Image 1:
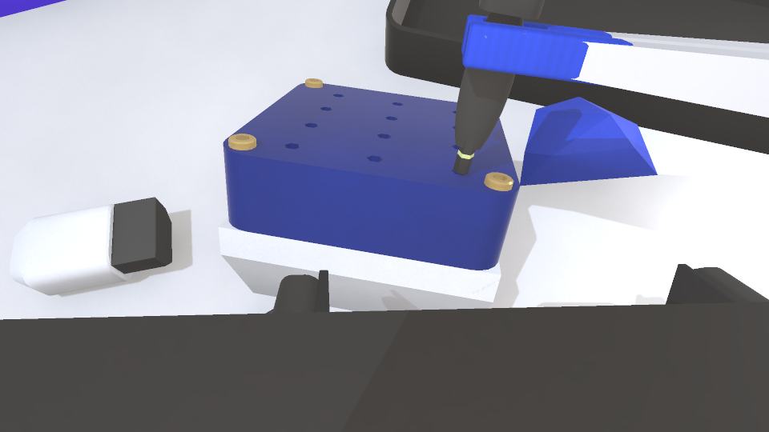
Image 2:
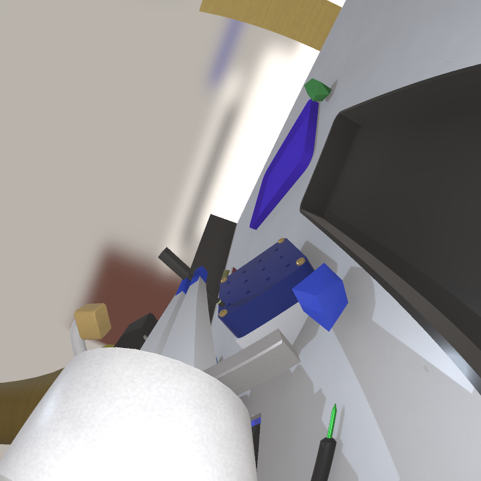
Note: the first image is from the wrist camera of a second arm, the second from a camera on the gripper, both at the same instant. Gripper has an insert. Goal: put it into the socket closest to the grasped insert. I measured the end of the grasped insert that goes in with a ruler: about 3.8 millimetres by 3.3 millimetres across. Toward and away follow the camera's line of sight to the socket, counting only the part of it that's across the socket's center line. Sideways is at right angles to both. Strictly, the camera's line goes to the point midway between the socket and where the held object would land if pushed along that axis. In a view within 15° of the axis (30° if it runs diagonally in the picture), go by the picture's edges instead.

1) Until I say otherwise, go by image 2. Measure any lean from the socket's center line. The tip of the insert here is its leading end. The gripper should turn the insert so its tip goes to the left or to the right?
So the tip goes to the left.
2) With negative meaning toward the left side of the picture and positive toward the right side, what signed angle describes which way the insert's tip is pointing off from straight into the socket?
+9.4°
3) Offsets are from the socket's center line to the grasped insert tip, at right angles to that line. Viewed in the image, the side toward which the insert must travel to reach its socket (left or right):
Right
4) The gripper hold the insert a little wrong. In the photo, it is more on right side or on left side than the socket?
Left side
